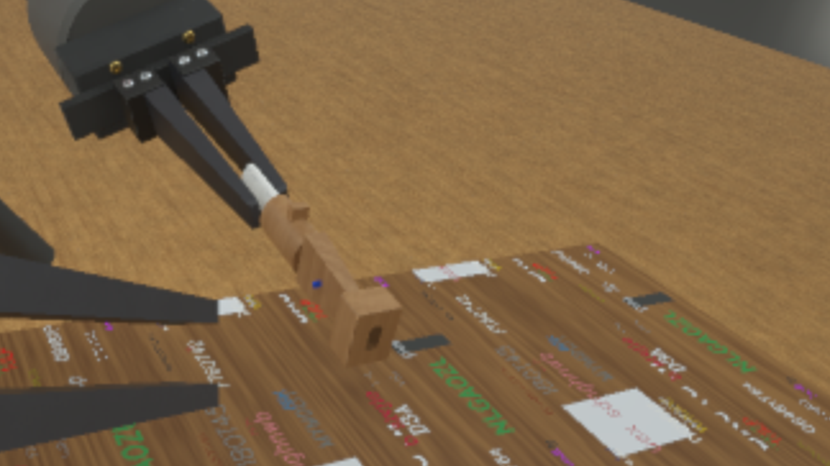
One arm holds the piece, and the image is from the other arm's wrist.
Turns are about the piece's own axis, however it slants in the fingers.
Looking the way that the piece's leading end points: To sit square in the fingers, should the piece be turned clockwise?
Yes
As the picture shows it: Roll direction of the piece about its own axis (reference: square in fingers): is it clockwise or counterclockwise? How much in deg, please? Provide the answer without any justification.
20° clockwise
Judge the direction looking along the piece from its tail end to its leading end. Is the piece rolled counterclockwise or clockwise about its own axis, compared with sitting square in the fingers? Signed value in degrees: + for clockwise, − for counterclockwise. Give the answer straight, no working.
-20
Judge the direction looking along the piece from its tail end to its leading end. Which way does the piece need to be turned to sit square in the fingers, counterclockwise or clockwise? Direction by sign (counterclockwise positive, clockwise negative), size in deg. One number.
-20
